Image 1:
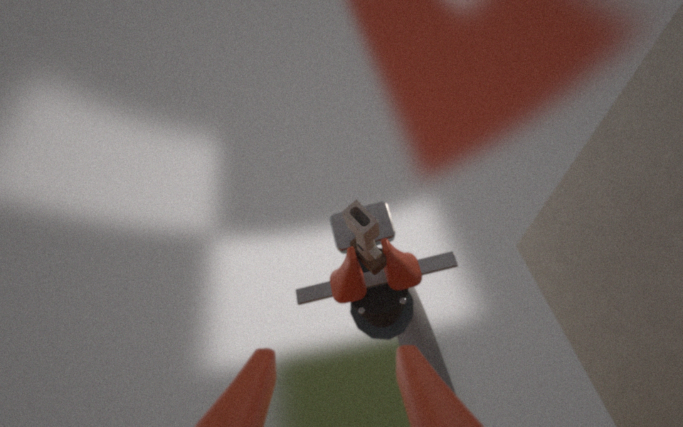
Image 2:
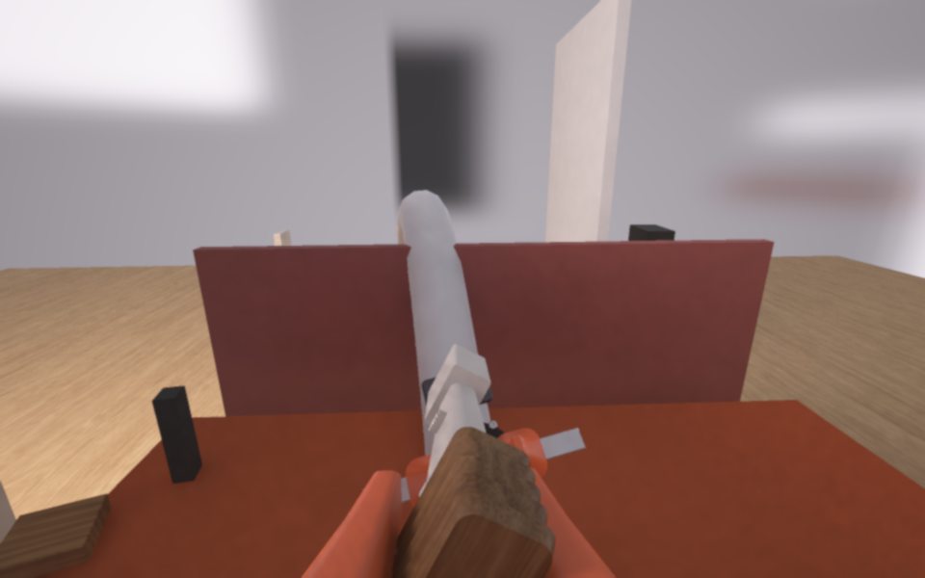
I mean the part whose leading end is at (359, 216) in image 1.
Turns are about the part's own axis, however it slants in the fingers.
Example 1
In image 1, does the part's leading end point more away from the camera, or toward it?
toward

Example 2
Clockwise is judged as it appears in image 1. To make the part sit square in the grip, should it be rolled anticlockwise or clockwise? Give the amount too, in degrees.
clockwise, 28°

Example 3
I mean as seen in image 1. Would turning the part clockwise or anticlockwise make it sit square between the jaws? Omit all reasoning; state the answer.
clockwise
